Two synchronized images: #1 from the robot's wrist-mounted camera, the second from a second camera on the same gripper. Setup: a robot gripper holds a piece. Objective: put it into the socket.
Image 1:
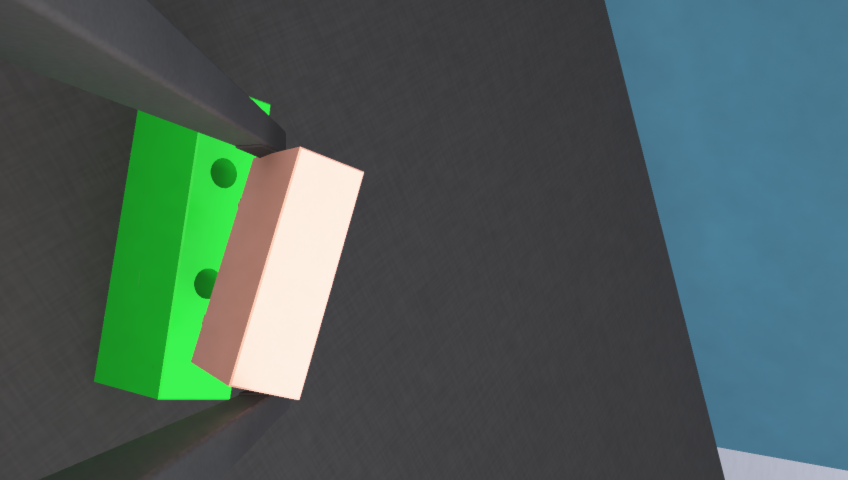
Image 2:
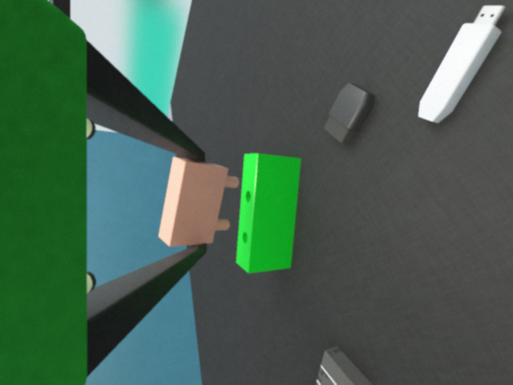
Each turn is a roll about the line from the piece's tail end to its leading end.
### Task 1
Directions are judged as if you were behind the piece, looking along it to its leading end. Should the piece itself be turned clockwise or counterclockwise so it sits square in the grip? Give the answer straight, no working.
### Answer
Counterclockwise
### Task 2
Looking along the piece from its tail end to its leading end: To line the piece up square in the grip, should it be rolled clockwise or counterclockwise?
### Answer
Counterclockwise
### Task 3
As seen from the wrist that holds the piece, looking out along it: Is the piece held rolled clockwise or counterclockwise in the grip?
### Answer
Clockwise
